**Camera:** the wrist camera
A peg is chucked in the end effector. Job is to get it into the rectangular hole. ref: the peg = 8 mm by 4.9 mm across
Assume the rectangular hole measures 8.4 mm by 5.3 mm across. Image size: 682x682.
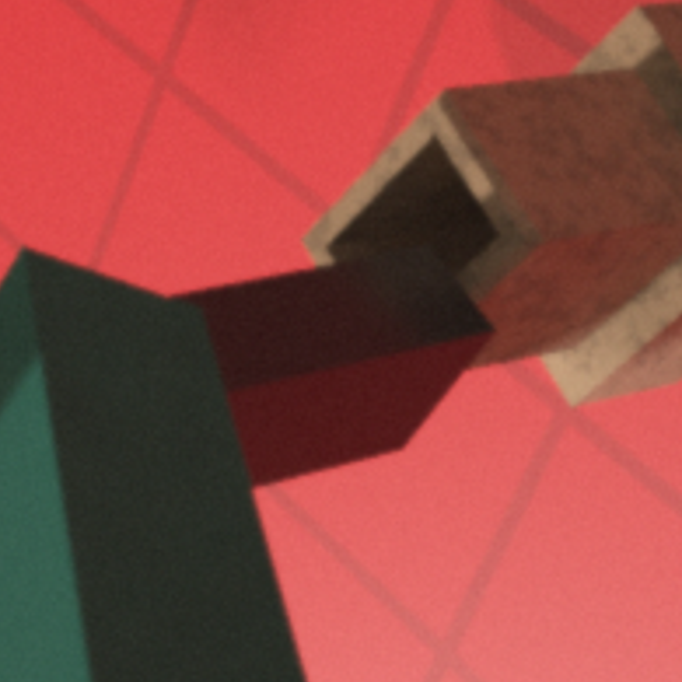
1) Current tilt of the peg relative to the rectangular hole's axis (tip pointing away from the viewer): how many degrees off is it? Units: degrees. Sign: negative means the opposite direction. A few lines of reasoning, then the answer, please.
If it were straight, the peg would be seen about 42° from end-on
It's seen about 43° from end-on
Its rear end leans 43 - 42 = 1° away from the viewer, so its tip points toward the viewer
Final answer: -1
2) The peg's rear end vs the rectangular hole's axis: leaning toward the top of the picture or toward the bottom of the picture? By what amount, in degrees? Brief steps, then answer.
Tip at (415, 348)
10 mm back along its center line: (248, 386)
If it were straight, that would be at (249, 380)
The difference has a component of 5.8 px toward the bottom of the picture
At about 24.6 px/mm, that's 5.8 / 24.6 = 0.2 mm
Its rear end leans asin(0.2 / 10) = 1° that way, so its tip points toward the top of the picture
Final answer: Down, 1°
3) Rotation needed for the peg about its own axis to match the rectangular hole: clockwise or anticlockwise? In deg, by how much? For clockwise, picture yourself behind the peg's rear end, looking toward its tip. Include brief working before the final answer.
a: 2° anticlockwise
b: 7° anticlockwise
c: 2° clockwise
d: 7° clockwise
Across its tip, its midline runs from (382, 306) to (449, 391)
Matched to the rectangular hole, that would run from (385, 301) to (445, 396)
So it's rolled about 7° anticlockwise
Final answer: d
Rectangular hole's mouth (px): (409, 241)
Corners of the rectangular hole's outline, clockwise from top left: (435, 133), (500, 234), (384, 345), (325, 247)
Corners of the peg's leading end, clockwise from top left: (427, 244), (497, 330), (403, 450), (338, 365)
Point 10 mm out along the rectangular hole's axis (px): (243, 267)
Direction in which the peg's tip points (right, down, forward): [0.81, -0.12, 0.57]
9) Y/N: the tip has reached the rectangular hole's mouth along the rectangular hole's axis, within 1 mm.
Yes
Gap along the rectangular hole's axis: 0.3 mm
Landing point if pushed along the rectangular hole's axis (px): (419, 347)
